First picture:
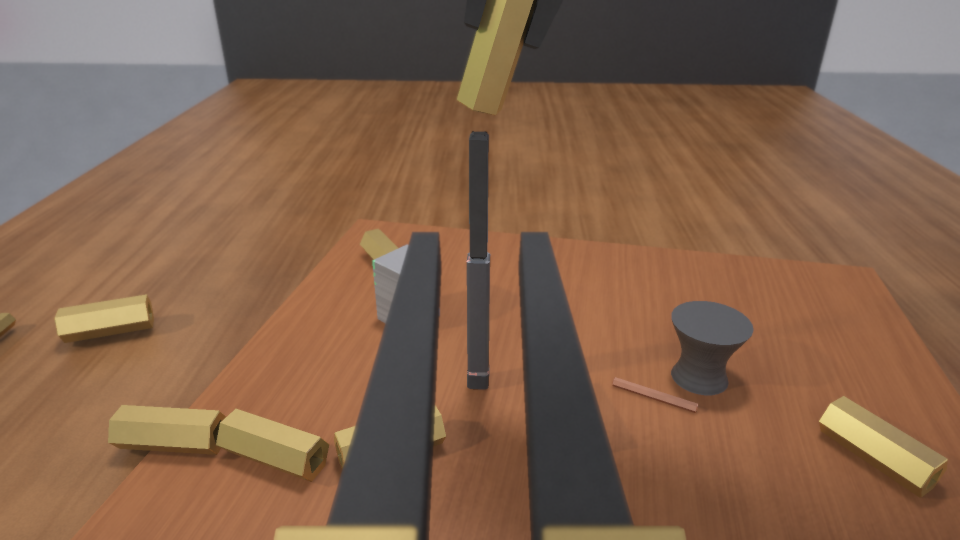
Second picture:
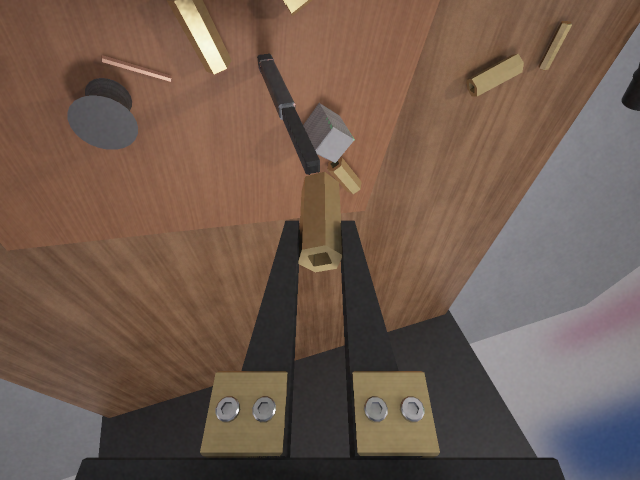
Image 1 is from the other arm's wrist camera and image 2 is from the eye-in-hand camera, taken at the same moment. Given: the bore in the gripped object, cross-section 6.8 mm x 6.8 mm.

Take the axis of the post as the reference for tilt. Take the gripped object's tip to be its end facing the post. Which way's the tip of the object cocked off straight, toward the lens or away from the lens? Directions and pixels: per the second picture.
Away

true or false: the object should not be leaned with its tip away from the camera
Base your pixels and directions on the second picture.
true

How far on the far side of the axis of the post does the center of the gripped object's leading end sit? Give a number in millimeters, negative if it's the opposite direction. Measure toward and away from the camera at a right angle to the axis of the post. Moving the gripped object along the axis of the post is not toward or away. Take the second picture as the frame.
1.9

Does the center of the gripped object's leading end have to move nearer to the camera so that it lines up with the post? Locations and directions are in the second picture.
Yes

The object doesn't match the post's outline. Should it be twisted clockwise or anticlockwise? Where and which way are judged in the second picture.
clockwise

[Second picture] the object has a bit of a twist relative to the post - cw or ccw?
ccw

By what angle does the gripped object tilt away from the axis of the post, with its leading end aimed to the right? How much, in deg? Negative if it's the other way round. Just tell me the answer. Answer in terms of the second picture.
16
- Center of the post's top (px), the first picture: (479, 133)
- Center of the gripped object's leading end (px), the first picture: (479, 105)
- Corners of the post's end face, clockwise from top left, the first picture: (471, 130), (487, 130), (486, 135), (470, 135)
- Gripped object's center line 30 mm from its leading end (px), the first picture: (508, 11)
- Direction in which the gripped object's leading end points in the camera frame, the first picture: [-0.30, 0.82, 0.49]
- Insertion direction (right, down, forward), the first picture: [0.00, 0.87, 0.49]
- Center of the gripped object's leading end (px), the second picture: (320, 186)
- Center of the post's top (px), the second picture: (313, 169)
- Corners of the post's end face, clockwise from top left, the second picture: (307, 165), (319, 163), (319, 173), (307, 175)
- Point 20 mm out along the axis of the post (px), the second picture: (328, 202)
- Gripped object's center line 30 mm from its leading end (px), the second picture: (320, 244)
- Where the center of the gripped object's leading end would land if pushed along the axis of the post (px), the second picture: (314, 173)
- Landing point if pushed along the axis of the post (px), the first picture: (479, 131)
